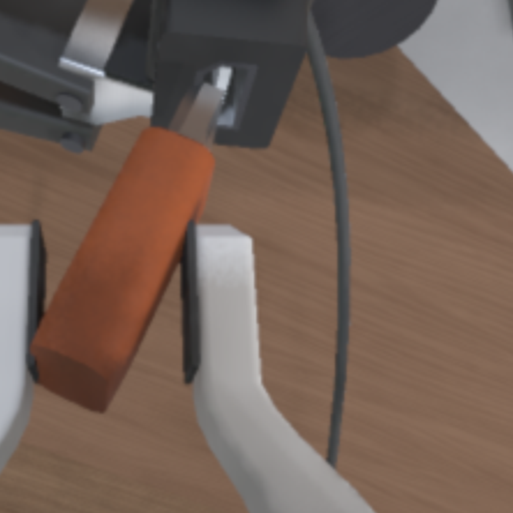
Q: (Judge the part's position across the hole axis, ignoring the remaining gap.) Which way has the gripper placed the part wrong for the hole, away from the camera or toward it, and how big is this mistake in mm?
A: Toward the camera, 1.9 mm.
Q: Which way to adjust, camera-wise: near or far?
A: Far.
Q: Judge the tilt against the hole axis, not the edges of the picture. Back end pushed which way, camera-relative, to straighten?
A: Away from the camera.
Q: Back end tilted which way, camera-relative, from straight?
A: Toward the camera.
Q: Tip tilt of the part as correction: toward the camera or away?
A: As correction, the tip should be tilted 6.9° toward the camera.
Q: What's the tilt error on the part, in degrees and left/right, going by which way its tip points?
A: 18.0° right
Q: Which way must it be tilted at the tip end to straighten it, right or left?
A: left
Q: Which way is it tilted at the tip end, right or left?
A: right
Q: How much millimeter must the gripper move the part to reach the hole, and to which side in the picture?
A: 2.1 mm to the right
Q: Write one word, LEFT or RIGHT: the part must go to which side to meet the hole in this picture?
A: RIGHT
